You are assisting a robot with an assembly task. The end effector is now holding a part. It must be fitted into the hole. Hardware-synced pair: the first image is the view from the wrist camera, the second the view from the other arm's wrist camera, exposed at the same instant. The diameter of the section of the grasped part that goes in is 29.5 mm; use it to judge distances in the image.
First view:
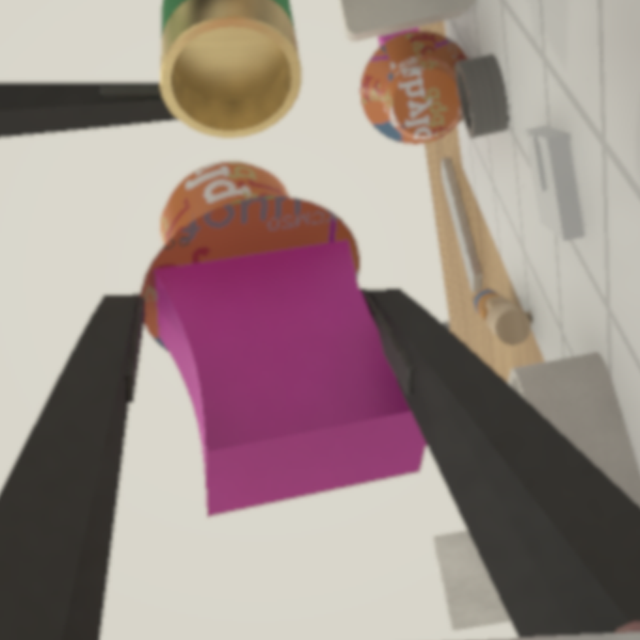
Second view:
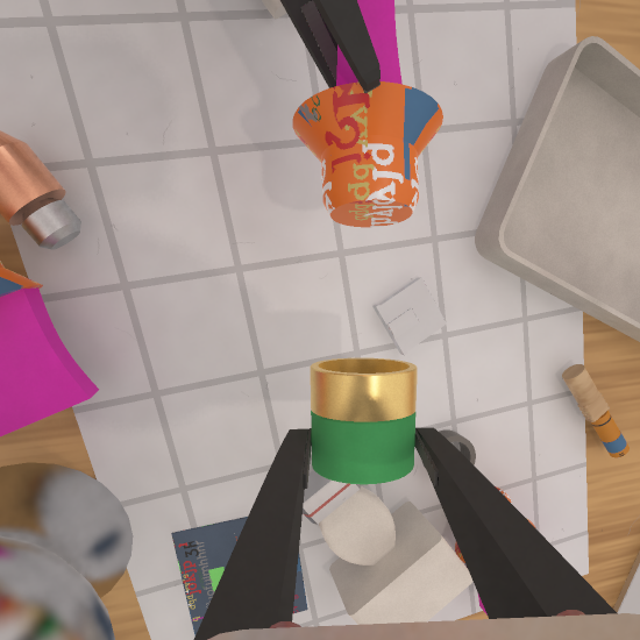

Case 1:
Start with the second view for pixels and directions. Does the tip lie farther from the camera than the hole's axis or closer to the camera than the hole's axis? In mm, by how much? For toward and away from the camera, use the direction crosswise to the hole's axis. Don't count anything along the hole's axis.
Closer, 4.0 mm
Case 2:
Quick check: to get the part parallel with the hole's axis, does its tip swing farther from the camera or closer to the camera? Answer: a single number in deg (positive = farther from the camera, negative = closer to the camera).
11
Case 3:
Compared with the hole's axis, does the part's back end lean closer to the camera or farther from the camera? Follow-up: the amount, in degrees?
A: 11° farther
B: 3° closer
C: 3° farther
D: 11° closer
A
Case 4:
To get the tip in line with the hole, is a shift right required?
No
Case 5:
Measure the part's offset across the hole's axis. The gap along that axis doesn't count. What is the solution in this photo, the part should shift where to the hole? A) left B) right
A
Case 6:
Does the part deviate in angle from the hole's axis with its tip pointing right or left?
Right
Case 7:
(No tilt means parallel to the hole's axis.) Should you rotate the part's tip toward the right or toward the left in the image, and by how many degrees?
Toward the left, 3°
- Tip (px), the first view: [221, 208]
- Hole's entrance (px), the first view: [231, 81]
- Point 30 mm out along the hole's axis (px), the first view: [236, 152]
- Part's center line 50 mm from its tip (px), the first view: [284, 372]
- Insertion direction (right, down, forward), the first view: [-0.06, -0.70, 0.71]
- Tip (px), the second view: [371, 214]
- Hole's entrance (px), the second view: [363, 365]
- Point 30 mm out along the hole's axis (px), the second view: [364, 274]
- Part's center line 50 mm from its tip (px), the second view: [364, 45]
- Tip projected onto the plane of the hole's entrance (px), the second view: [369, 367]
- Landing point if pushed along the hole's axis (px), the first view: [215, 87]
